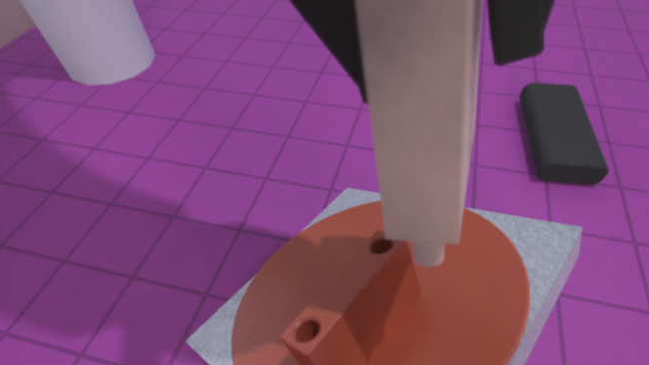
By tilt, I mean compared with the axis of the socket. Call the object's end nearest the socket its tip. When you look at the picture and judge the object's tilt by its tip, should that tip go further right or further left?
The tip should go further right.
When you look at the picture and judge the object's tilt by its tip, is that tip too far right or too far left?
The tip is too far left.
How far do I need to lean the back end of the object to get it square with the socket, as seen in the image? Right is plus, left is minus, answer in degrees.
-9°
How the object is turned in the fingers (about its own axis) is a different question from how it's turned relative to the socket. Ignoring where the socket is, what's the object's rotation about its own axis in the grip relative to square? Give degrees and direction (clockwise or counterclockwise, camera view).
4° clockwise
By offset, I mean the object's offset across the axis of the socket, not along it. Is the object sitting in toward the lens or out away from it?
out
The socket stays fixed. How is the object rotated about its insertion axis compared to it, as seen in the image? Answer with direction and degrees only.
counterclockwise 22 degrees
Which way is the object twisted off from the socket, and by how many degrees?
Counterclockwise, 22°
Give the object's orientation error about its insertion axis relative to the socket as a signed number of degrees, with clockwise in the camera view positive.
-22°
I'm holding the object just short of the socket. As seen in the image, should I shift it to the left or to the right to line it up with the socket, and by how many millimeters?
To the left, 31.7 mm
